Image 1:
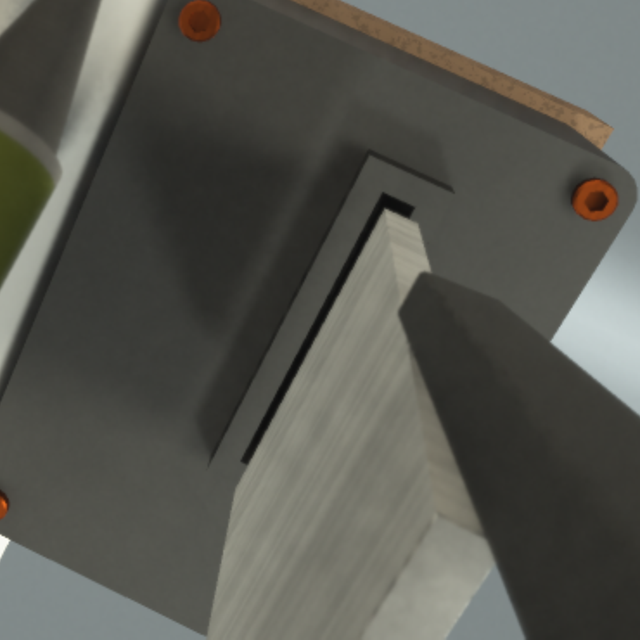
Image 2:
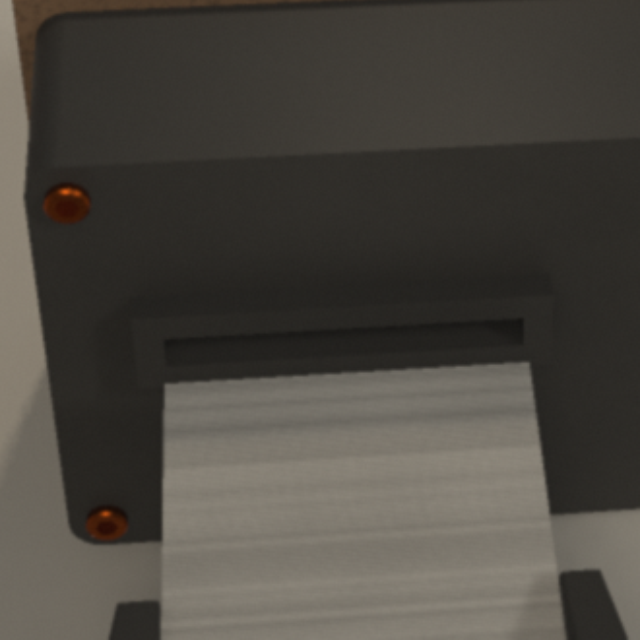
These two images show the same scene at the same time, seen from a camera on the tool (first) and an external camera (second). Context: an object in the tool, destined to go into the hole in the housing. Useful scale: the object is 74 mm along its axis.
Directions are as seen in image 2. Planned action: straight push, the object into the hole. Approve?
Yes. It's lined up and straight, so push it straight in.
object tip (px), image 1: (321, 363)
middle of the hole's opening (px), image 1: (322, 341)
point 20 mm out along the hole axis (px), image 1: (320, 400)
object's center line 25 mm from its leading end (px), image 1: (317, 450)
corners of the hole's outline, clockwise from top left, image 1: (382, 191), (415, 207), (269, 475), (239, 461)
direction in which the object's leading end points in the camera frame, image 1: [0.19, -0.27, 0.94]
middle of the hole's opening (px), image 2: (345, 342)
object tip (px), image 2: (348, 385)
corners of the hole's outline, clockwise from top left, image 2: (163, 339), (524, 318), (523, 345), (166, 366)
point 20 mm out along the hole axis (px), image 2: (352, 449)
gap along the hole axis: 8.1 mm
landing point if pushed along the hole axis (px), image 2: (346, 342)
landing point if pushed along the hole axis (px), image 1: (322, 341)
